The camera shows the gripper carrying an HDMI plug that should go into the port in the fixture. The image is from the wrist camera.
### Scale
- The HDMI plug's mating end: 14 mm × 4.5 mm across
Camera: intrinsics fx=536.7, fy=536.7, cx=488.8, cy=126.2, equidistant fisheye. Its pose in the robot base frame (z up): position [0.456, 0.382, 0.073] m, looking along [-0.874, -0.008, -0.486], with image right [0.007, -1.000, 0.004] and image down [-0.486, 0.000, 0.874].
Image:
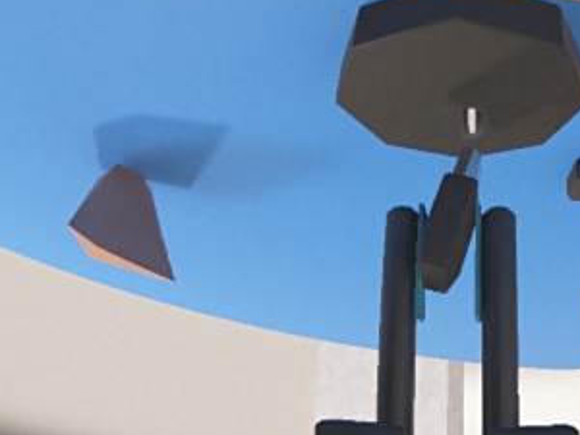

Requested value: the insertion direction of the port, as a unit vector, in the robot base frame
[0.00, 0.00, -1.00]
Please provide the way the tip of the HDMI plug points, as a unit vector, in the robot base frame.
[-0.27, -0.24, -0.93]
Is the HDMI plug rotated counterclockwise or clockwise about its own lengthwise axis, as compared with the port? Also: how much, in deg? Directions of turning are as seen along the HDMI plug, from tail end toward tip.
0°
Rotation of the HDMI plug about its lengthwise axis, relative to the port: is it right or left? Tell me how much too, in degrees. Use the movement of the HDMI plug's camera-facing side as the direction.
0°
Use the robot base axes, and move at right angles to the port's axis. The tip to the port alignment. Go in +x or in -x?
+x
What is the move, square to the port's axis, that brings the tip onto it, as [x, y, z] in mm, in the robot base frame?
[3.2, 0.1, 0.0]
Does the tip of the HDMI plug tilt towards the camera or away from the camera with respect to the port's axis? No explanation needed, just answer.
Away
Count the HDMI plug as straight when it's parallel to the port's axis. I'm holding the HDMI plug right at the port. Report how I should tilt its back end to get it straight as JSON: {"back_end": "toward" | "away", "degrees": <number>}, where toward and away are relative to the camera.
{"back_end": "away", "degrees": 16}
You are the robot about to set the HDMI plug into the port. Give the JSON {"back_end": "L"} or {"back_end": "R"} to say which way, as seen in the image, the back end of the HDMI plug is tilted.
{"back_end": "L"}
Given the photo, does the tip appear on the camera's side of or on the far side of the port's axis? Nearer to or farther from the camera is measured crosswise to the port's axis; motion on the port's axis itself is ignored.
Far side
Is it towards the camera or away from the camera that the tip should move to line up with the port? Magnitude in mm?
3.2 mm towards
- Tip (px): [472, 167]
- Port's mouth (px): [471, 124]
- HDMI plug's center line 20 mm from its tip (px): [448, 236]
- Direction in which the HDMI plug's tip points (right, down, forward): [0.23, -0.68, 0.69]
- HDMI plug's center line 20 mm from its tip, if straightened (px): [471, 249]
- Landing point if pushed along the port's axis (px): [472, 130]
